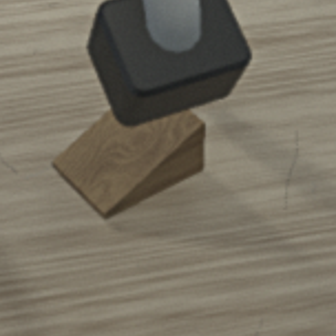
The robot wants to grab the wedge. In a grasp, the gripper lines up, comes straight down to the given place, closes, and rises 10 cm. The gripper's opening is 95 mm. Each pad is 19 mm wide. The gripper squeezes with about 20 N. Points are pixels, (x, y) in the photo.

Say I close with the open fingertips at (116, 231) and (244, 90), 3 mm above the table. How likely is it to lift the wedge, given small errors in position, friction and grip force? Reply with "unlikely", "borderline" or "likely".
borderline
